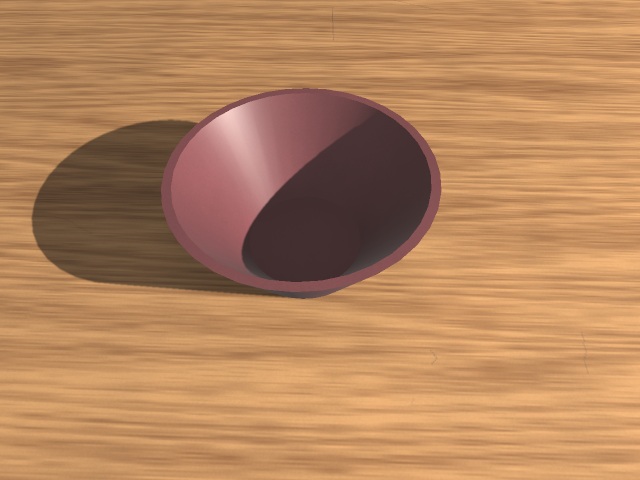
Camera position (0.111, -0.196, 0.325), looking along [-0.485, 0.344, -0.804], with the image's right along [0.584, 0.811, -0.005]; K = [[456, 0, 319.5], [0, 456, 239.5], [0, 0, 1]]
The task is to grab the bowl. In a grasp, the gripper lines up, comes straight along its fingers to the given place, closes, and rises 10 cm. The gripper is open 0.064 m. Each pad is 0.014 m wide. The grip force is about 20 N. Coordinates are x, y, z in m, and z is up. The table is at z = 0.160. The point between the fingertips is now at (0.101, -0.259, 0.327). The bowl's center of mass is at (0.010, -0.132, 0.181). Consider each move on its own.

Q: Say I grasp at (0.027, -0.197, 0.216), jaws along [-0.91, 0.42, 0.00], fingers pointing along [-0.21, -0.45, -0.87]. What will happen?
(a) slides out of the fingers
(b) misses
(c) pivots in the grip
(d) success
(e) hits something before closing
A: b

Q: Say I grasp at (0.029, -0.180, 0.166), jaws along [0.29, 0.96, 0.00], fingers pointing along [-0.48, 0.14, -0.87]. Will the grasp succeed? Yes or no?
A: No
